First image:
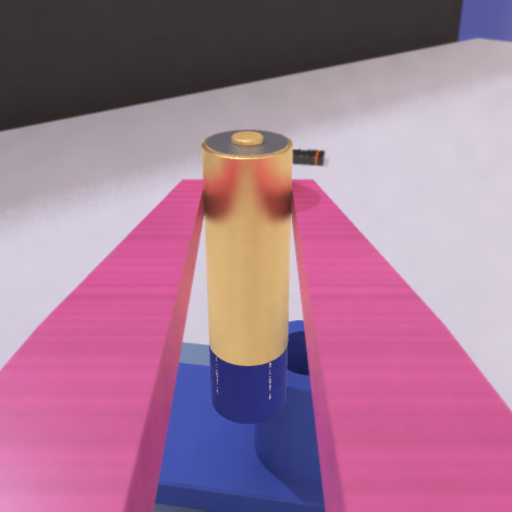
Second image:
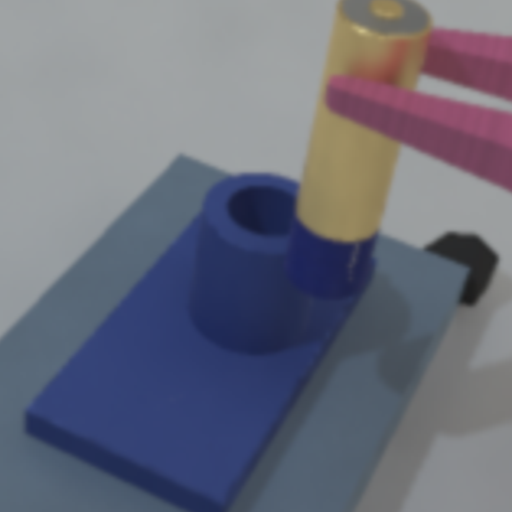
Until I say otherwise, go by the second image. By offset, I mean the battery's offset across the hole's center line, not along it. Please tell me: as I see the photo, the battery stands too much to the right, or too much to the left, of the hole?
Too much to the right

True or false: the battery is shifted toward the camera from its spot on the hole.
True
